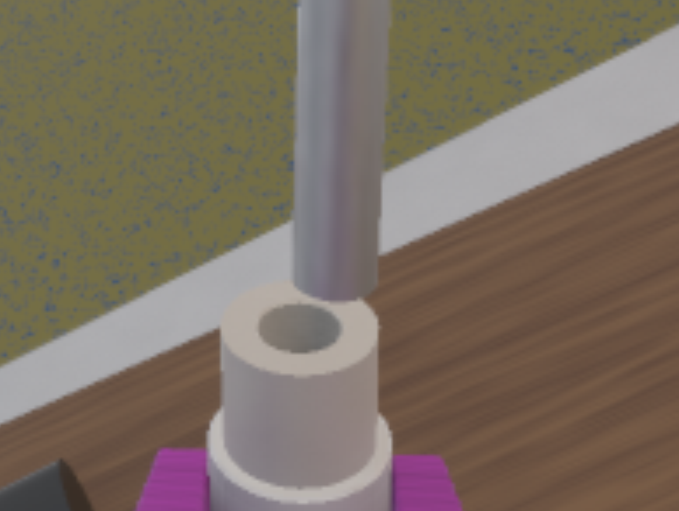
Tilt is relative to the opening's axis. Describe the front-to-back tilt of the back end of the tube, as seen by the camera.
Leaning away from the camera
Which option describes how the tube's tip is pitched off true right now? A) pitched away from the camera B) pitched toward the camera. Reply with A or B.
B
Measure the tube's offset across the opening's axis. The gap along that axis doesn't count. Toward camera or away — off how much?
5.7 mm toward the camera.
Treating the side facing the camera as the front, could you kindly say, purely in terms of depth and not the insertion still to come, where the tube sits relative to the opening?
In front of it
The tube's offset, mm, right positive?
3.3 mm
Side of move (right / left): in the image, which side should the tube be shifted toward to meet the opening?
Left
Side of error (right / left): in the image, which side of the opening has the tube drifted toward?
Right
